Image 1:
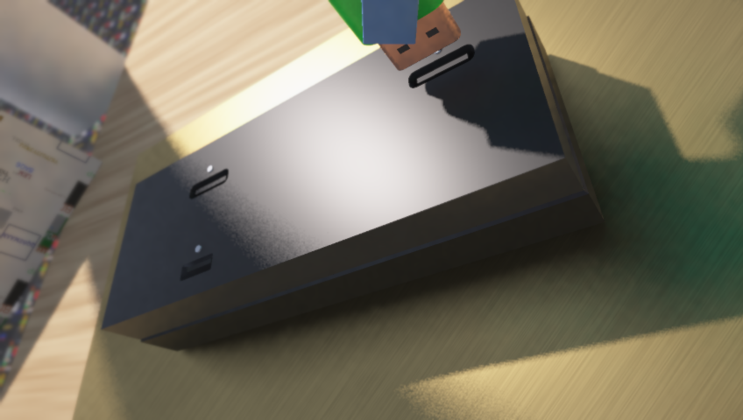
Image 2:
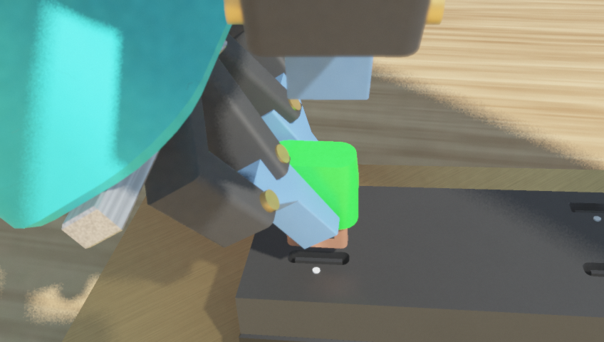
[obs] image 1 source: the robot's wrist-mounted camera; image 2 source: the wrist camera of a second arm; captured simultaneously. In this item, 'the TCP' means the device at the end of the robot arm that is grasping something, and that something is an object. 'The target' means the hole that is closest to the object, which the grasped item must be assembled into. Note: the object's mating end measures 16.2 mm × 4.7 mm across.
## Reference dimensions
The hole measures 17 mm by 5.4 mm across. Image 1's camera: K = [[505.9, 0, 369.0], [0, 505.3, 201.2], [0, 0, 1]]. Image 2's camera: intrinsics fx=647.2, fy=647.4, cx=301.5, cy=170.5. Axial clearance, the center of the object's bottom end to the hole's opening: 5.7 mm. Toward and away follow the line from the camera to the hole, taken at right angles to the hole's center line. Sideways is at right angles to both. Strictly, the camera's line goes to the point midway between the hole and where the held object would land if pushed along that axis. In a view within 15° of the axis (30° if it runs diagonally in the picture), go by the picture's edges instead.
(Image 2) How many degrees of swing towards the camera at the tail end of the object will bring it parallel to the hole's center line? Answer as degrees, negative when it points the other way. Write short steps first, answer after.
If it were straight, the object would be seen about 51° from end-on
It's seen about 42° from end-on
Its tail end leans 51 - 42 = 9° nearer to the camera, so its bottom points further from the camera
Final answer: -9
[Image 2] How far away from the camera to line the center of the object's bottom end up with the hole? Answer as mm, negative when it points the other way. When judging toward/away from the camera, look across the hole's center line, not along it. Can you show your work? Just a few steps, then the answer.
Image 2: bottom at (317, 241), hole at (318, 257)
Image 1: bottom at (428, 50), hole at (440, 66)
Let g be the gap along the axis, d the offset away from image 2's camera, and s the offset to the right in image 2
s ≈ 0.0 mm
In image 2 it looks 4.4 mm out along the axis: 0.76 g + 0.65 d = 4.4
In image 1 it looks 4.4 mm out along the axis: 0.76 g - 0.64 d + 0.11 s = 4.4
Solving: g = 5.8 mm, d = 0.0 mm
Final answer: 0.0
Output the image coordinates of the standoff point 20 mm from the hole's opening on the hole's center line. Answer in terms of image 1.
(395, 5)
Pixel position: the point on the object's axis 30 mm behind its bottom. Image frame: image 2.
(312, 157)
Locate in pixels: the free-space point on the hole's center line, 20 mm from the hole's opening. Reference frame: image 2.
(315, 197)
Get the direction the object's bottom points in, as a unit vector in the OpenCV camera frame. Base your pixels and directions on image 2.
[0.05, 0.74, 0.67]
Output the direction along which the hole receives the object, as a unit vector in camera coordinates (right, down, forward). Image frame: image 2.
[0.05, 0.84, 0.54]
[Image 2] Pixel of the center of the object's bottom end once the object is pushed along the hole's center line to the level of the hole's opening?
(318, 257)
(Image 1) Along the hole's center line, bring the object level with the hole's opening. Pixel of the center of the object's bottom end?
(440, 66)
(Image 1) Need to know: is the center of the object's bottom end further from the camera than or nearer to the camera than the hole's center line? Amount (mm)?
0.0 mm
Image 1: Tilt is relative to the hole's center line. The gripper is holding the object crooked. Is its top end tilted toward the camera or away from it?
away
